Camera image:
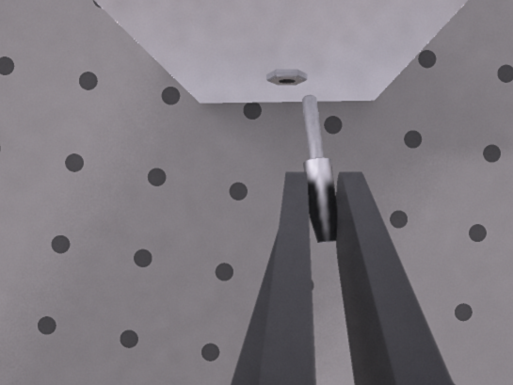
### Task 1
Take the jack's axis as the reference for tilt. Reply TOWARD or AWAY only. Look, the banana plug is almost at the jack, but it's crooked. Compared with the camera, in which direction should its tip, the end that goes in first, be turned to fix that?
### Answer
TOWARD
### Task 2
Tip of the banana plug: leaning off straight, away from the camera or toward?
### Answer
Away
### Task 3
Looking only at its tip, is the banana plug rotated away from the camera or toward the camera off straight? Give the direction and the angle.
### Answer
Away from the camera, 10°
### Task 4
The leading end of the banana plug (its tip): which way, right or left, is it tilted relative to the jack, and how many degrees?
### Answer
Left, 5°
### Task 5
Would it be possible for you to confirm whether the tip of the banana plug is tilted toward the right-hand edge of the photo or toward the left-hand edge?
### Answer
It is tilted toward the left-hand edge.
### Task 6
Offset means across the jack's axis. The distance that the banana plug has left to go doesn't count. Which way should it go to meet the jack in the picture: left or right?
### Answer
Left
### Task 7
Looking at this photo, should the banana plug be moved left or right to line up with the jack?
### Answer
It should be moved left.
